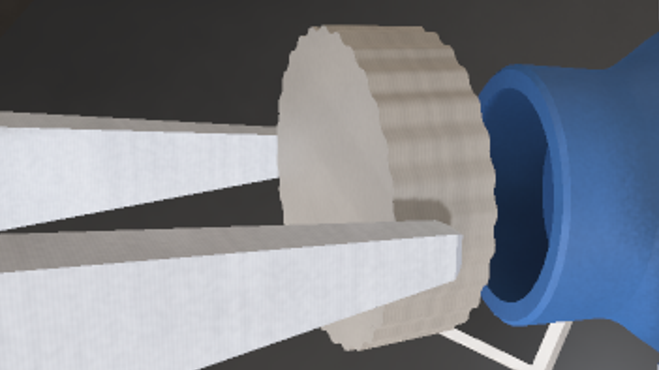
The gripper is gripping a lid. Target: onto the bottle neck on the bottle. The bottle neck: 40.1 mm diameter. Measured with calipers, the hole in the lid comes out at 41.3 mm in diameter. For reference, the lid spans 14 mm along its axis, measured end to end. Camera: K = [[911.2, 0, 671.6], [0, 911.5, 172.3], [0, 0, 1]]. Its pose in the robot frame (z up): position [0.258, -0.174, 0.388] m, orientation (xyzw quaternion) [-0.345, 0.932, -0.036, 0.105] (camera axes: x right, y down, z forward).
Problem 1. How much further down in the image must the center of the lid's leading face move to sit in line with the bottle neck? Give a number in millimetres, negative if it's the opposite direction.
2.4

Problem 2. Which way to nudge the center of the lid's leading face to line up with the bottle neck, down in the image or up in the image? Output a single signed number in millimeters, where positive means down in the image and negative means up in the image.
2.4

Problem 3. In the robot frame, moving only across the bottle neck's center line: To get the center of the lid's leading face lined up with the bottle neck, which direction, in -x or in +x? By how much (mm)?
-x, 5.1 mm

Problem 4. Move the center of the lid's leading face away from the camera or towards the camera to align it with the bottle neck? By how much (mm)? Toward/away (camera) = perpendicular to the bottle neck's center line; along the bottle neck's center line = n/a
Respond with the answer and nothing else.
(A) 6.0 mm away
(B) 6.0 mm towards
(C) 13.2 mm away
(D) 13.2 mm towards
B

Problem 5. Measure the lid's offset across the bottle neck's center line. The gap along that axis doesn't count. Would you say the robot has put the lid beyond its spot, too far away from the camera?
Yes

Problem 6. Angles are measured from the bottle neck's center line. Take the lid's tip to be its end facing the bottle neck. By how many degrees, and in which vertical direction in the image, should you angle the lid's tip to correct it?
6° down

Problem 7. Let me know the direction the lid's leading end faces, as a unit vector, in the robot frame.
[-0.37, -0.57, -0.74]

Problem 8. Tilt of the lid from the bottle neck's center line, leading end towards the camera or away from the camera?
Away

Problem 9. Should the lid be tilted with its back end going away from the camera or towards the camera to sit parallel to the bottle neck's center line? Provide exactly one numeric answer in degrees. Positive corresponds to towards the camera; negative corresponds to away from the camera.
-6

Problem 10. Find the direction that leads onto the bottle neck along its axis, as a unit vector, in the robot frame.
[-0.49, -0.54, -0.69]
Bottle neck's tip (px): (505, 194)
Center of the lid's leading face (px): (421, 180)
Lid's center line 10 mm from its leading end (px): (356, 186)
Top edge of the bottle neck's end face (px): (504, 70)
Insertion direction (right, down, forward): [0.83, 0.00, 0.56]
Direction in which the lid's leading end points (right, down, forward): [0.77, -0.10, 0.64]

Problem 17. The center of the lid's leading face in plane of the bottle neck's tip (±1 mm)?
No
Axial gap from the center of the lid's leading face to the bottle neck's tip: 11.1 mm
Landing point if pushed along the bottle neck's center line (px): (490, 179)
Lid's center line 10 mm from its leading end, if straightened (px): (354, 180)
